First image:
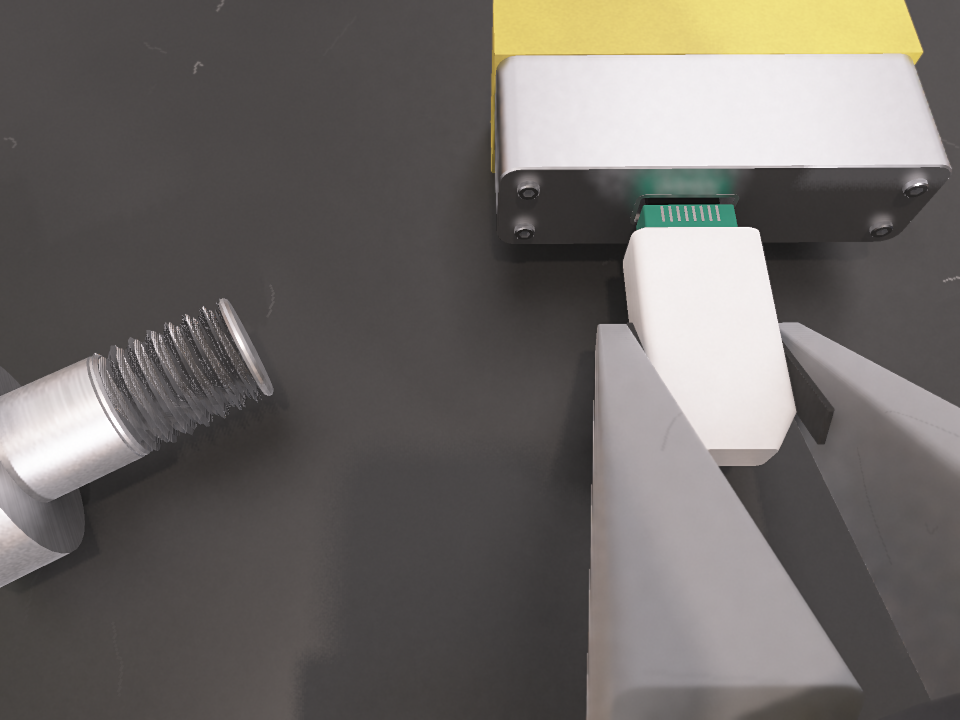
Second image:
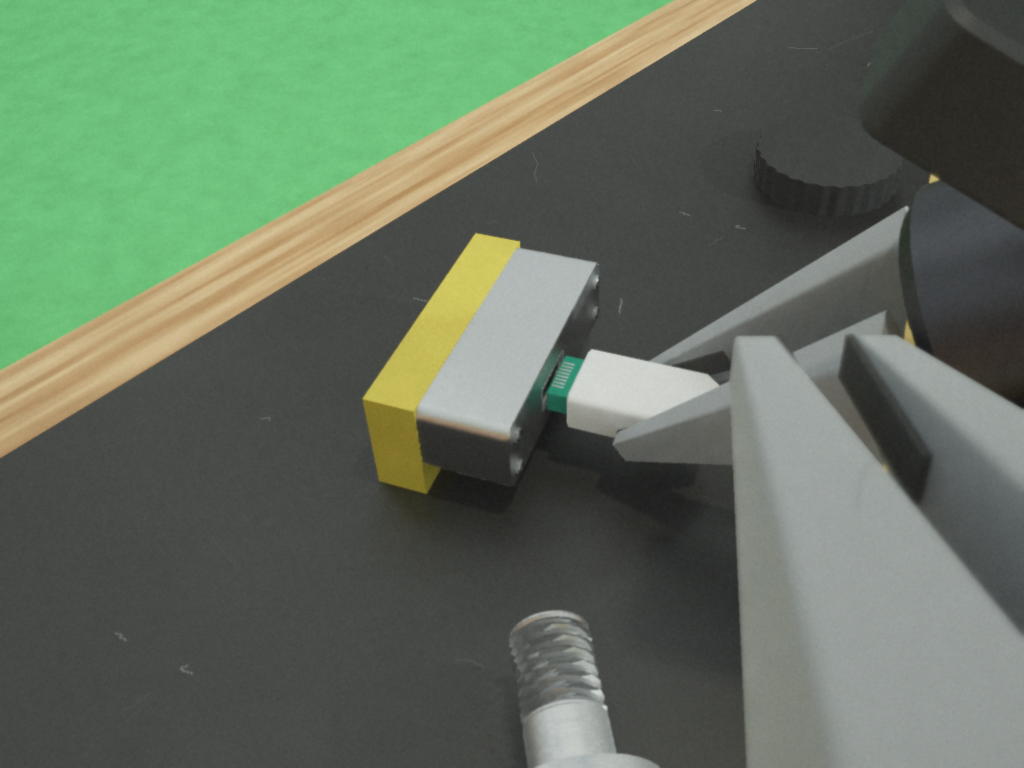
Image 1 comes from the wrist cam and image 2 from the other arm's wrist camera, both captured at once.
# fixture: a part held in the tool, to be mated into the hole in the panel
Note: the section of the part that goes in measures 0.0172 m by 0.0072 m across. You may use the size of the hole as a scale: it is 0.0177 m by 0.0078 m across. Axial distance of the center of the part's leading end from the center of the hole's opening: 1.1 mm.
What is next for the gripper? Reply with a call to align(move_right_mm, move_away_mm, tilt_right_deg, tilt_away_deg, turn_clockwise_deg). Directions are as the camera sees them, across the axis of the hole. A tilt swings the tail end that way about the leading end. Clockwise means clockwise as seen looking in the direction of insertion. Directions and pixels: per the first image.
align(0.1, -0.2, 0, 0, 0)
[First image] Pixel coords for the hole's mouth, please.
(683,209)
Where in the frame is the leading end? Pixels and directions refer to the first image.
(683,215)
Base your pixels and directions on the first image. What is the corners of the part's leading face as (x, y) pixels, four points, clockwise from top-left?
(643,204), (734,203), (722,226), (635,226)
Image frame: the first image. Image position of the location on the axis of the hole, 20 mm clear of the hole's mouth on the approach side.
(697,300)
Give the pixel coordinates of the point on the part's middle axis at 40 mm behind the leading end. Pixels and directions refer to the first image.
(713,409)
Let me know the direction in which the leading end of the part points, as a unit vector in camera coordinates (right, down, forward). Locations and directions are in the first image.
[-0.01, -0.90, 0.43]
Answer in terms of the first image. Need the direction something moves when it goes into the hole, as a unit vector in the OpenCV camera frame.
[-0.01, -0.90, 0.43]
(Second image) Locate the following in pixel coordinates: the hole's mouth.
(552,380)
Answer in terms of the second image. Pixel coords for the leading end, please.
(556,382)
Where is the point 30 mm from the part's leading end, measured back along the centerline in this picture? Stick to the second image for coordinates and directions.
(654,404)
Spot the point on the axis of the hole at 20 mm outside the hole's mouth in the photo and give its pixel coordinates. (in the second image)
(617,395)
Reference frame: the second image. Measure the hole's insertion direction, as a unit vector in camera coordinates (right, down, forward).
[-0.93, -0.22, 0.28]
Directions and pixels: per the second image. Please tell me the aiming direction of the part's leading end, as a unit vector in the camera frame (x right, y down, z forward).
[-0.93, -0.22, 0.29]
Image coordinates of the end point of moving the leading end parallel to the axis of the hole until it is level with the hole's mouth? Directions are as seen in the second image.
(552,381)
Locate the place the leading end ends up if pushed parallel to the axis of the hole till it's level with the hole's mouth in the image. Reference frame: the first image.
(683,210)
